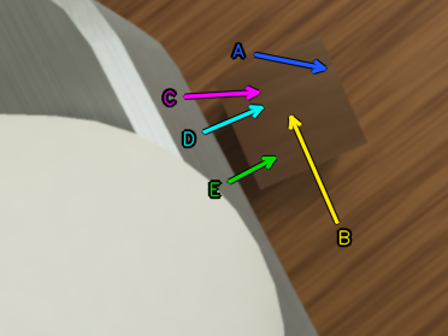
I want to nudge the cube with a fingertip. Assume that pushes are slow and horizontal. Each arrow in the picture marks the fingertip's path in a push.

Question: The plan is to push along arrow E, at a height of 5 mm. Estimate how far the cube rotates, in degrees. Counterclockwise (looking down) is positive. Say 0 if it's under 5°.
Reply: 13
